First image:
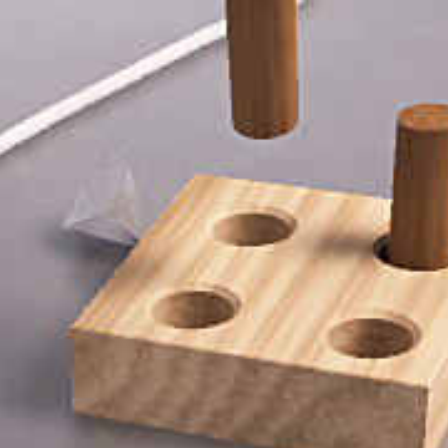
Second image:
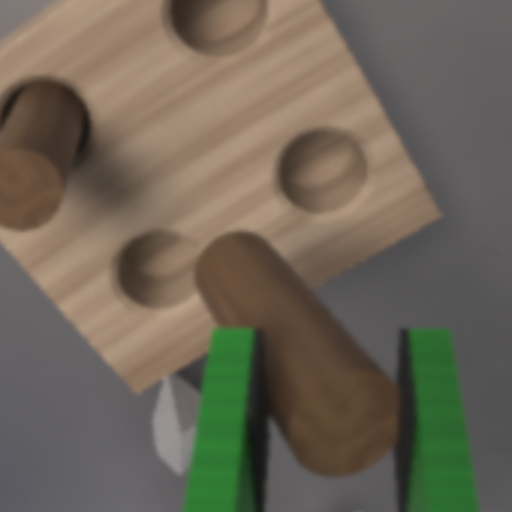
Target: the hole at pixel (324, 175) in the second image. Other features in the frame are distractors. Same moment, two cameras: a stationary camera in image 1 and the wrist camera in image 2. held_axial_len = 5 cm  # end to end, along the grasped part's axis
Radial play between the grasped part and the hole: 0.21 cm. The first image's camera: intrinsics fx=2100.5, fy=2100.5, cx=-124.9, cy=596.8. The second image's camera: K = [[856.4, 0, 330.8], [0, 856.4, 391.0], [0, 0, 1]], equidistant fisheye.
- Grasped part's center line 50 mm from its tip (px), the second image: (346, 423)
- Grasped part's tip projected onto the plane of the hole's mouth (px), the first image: (261, 273)
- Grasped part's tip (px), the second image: (236, 272)
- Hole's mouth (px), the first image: (192, 305)
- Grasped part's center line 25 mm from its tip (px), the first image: (261, 21)
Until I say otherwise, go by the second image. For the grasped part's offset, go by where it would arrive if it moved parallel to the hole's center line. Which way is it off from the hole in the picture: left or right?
Left
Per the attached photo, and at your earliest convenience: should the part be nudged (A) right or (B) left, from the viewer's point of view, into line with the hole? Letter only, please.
A
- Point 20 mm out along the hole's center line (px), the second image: (342, 214)
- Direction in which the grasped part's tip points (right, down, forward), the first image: [0.17, 0.66, 0.73]
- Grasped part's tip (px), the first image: (265, 119)
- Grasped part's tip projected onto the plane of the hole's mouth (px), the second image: (221, 185)
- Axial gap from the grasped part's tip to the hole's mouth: 38.2 mm
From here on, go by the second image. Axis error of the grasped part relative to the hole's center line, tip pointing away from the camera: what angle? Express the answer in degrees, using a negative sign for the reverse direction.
+3.3
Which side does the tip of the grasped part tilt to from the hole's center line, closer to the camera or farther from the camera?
Farther
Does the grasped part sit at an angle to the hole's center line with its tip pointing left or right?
Left
